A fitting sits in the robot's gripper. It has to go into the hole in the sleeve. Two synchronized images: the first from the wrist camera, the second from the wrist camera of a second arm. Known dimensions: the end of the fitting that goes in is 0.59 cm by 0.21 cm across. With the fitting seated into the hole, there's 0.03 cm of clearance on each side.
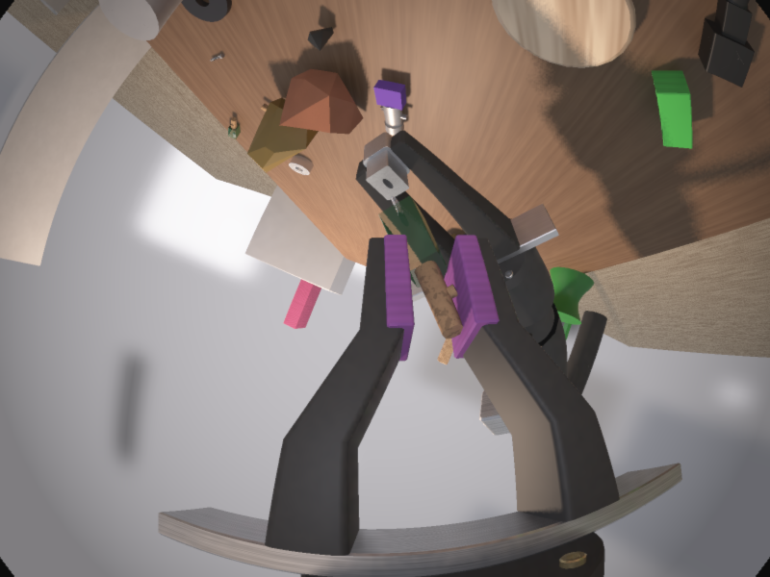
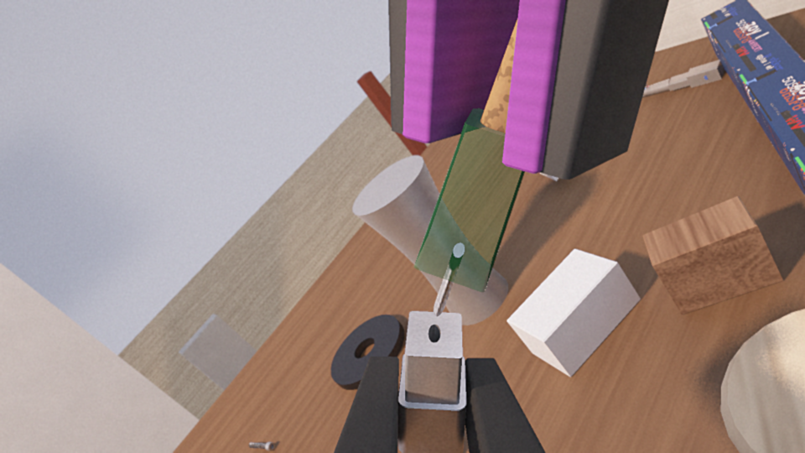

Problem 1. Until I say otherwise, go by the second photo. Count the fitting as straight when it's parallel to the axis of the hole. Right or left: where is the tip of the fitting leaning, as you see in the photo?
left
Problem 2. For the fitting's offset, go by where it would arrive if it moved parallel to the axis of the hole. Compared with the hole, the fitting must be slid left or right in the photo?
Left
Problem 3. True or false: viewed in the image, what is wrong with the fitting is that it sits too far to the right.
True
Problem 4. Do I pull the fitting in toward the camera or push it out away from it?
Push it out away from the camera, 3 mm.
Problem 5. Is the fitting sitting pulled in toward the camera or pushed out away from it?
Pulled in toward the camera, 3 mm.
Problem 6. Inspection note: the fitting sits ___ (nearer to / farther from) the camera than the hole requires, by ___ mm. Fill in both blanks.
Nearer to, 3 mm
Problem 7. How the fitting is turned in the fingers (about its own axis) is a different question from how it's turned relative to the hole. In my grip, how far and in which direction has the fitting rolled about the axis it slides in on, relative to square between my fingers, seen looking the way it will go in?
29° counterclockwise
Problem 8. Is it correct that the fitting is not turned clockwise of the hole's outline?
No
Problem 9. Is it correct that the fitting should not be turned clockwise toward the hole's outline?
Yes
